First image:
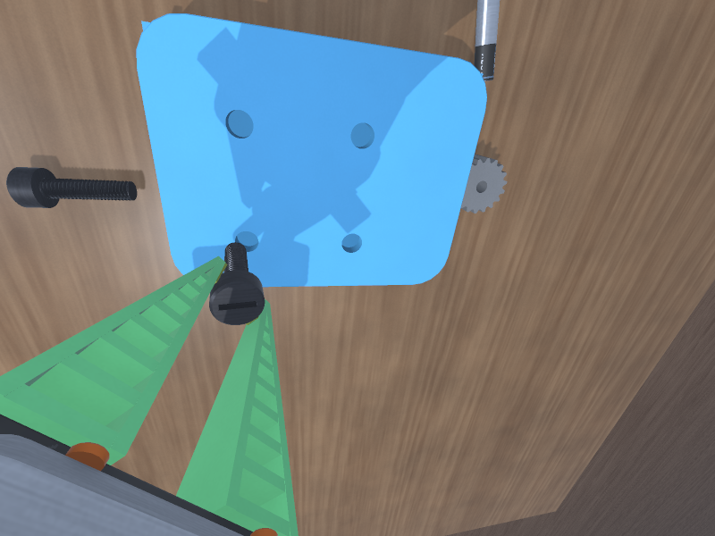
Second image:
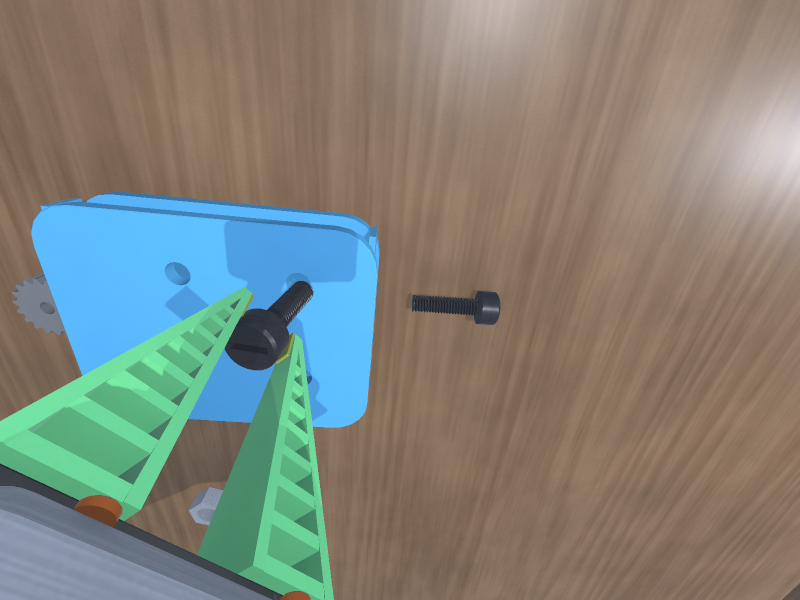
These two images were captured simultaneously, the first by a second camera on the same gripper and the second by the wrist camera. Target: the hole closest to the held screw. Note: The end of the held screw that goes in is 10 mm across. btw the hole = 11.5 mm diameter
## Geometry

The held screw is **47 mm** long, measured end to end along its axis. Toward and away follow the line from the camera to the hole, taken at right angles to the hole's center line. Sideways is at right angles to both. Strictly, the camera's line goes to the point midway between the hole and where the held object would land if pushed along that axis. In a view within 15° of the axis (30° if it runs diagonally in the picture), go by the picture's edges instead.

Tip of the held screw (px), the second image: (303, 290)
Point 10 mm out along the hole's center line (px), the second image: (292, 293)
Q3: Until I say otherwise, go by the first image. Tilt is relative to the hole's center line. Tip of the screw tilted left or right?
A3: Left
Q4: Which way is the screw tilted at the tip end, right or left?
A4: Left
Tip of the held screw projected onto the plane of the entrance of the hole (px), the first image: (238, 243)
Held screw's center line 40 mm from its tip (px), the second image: (259, 336)
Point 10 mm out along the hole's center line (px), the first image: (244, 249)
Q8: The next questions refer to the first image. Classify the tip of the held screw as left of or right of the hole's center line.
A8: Left
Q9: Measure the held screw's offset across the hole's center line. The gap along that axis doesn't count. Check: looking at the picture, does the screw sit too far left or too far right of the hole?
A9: Too far left
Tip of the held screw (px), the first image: (235, 251)
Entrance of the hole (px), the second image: (298, 284)
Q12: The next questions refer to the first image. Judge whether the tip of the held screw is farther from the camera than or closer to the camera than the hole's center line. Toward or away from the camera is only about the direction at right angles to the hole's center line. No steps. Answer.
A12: Farther
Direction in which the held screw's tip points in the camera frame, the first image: [-0.34, -0.46, 0.82]
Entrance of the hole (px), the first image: (246, 241)
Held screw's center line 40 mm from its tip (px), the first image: (237, 295)
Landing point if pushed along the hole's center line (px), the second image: (307, 282)
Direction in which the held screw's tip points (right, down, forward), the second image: [0.13, -0.42, 0.90]
